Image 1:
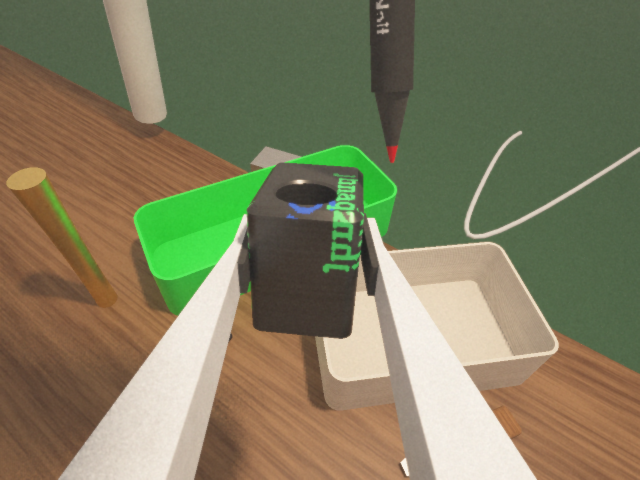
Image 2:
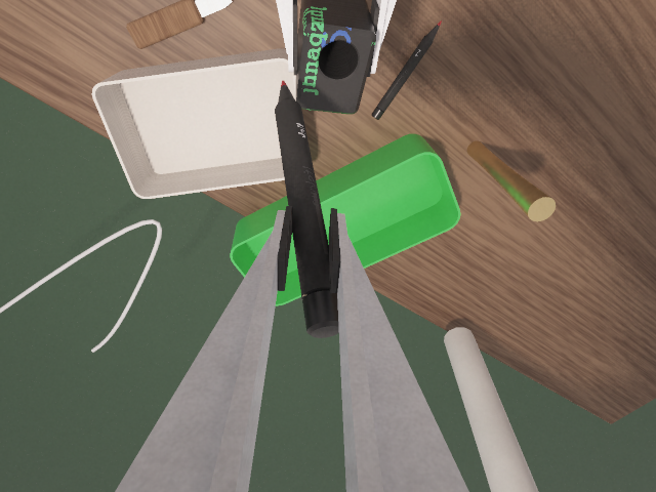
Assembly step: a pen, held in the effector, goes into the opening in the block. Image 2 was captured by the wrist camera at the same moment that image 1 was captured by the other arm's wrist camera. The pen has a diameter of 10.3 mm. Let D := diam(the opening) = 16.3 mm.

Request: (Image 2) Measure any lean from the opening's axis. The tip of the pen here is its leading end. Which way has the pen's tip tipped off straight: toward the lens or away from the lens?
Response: Toward the lens, by 4.9°.
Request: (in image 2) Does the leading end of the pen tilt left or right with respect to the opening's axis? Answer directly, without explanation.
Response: Left
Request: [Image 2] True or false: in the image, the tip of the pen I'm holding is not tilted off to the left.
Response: False
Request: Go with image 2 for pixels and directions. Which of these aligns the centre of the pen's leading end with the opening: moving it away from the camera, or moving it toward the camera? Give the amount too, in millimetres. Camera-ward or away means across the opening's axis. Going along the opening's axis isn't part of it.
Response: 3.1 mm toward
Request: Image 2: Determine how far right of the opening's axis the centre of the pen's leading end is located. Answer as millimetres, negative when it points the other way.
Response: -22.8
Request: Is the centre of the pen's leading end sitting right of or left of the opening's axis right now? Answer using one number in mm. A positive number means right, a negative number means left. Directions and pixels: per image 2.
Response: -22.8
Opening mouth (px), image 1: (306, 191)
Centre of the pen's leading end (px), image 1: (392, 162)
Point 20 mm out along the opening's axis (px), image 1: (308, 113)
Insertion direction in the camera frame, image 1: [-0.04, 0.88, 0.48]
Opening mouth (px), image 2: (338, 61)
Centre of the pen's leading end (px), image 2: (283, 81)
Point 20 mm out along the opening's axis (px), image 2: (342, 89)
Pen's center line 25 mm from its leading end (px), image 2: (290, 123)
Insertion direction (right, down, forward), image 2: [-0.06, -0.80, 0.60]
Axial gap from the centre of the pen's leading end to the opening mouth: 7.2 mm
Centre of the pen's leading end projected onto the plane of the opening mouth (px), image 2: (283, 71)
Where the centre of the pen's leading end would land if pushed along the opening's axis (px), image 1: (388, 187)
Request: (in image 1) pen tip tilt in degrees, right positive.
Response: 7.0
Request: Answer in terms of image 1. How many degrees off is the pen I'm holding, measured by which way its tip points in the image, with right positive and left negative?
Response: 7.0°
